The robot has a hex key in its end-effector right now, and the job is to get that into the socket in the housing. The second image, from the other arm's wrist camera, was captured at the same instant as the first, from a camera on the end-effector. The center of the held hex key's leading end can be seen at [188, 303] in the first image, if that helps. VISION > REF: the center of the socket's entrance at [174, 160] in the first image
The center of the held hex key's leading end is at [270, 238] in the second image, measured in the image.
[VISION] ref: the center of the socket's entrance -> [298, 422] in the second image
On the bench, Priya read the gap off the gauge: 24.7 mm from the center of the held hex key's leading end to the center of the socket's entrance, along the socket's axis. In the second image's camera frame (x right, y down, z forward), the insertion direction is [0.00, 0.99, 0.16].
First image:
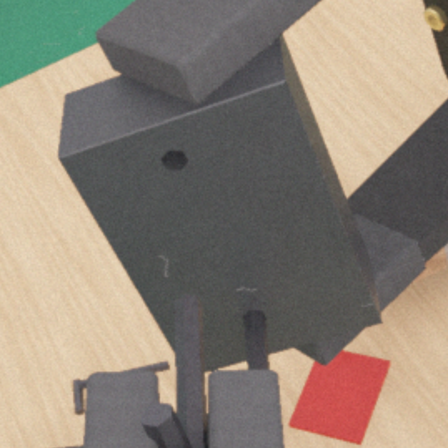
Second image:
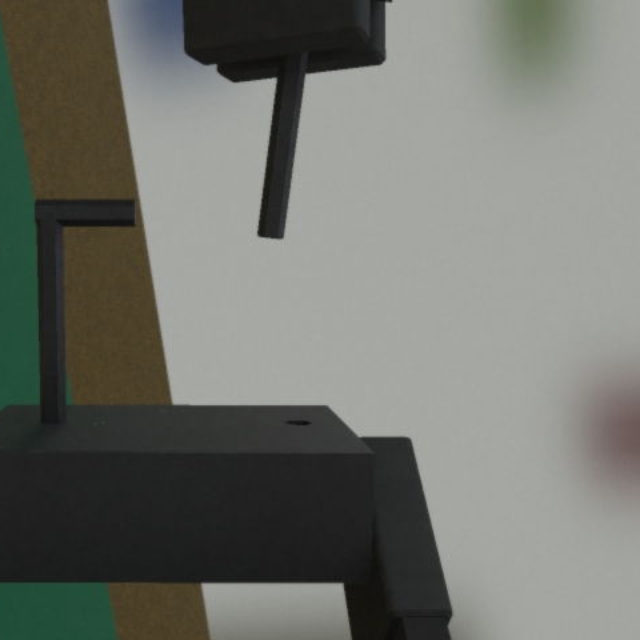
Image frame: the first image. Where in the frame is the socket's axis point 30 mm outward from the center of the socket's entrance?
[175, 309]

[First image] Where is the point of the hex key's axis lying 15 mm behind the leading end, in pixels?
[190, 381]

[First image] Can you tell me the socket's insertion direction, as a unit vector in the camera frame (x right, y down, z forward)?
[-0.03, -0.69, 0.73]

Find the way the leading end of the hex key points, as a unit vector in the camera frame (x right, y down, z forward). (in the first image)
[-0.03, -0.59, 0.80]

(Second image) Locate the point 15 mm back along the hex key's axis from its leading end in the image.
[285, 120]

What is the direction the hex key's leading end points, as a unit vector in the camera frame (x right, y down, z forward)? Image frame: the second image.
[-0.11, 0.97, 0.20]

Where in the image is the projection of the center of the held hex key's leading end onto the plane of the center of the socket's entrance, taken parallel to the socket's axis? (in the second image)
[266, 422]

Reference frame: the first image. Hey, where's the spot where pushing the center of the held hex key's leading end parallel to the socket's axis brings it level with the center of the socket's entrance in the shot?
[186, 183]

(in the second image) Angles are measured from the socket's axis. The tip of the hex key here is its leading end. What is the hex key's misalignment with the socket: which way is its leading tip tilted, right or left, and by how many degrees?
Left, 6.4 degrees

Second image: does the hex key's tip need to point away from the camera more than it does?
no

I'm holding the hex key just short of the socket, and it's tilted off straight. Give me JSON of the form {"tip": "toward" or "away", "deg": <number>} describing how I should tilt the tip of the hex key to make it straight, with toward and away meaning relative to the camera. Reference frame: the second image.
{"tip": "toward", "deg": 2.1}

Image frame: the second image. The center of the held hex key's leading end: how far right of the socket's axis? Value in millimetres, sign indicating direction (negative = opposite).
-4.2

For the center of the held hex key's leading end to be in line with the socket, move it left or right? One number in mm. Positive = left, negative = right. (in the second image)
-4.2

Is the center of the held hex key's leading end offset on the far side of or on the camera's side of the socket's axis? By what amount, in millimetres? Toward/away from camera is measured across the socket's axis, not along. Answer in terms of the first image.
4.0 mm to the far side

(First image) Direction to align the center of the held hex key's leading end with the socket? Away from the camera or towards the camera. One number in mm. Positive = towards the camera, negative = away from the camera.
4.0
